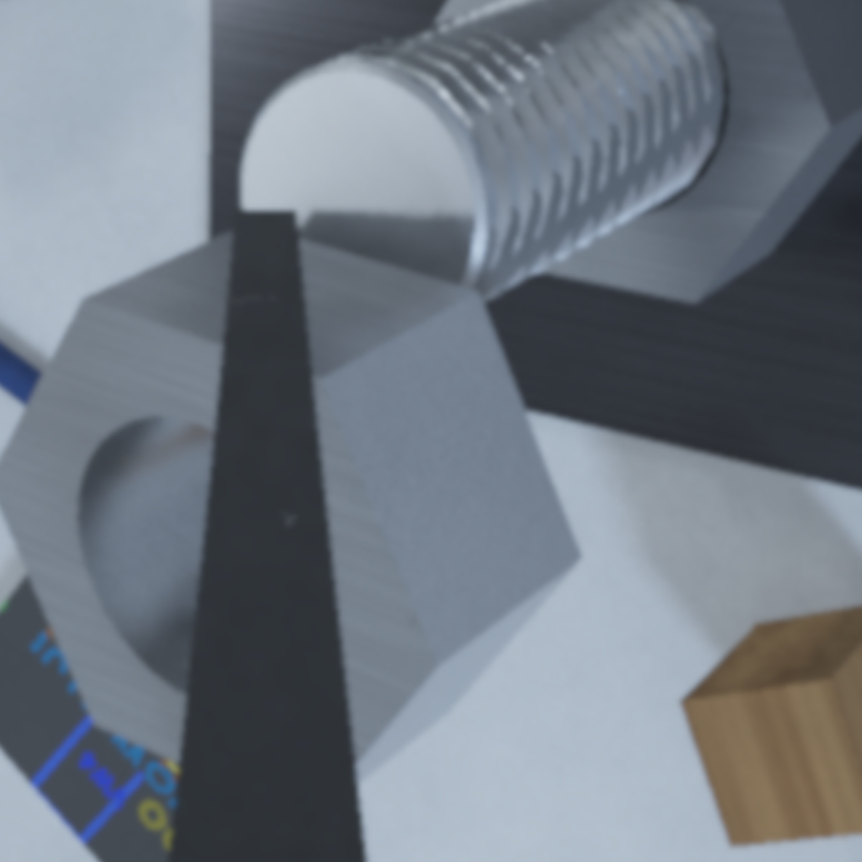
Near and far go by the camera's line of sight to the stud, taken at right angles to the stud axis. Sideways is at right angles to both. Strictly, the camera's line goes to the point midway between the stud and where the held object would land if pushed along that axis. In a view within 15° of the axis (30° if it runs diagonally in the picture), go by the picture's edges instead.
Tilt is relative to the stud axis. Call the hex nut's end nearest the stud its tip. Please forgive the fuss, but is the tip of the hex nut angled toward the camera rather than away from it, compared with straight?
Yes
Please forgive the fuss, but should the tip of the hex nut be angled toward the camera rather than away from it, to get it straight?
No
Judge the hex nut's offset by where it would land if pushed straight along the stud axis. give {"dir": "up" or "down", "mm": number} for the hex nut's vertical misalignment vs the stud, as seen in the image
{"dir": "down", "mm": 19}
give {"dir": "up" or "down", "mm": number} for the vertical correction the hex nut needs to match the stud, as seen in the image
{"dir": "up", "mm": 19}
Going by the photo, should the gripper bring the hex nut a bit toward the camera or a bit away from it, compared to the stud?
A bit toward the camera, 10 mm.
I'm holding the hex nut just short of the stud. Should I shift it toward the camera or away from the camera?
I should shift it toward the camera.
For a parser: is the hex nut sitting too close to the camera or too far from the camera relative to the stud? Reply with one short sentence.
It is too far from the camera.
